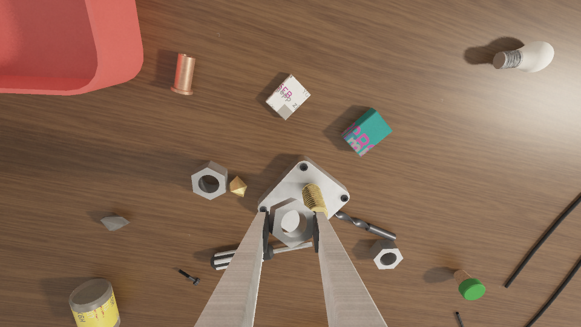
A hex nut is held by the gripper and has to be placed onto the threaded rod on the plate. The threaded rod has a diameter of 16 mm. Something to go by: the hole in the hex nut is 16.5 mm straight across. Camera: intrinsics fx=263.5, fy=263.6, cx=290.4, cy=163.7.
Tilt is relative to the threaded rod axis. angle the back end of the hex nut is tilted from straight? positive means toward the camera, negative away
+23.6°
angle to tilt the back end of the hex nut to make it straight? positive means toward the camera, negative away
-23.6°
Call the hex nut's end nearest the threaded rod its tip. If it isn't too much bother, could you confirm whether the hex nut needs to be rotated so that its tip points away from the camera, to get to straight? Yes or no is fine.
No
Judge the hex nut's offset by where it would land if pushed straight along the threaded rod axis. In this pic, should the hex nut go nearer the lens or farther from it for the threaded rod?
Farther
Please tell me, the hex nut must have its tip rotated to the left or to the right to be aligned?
To the right.
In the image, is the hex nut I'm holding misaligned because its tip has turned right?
No
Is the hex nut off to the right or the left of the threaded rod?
It's off to the left.
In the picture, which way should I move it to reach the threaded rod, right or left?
right
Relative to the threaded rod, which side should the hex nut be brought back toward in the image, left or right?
Right
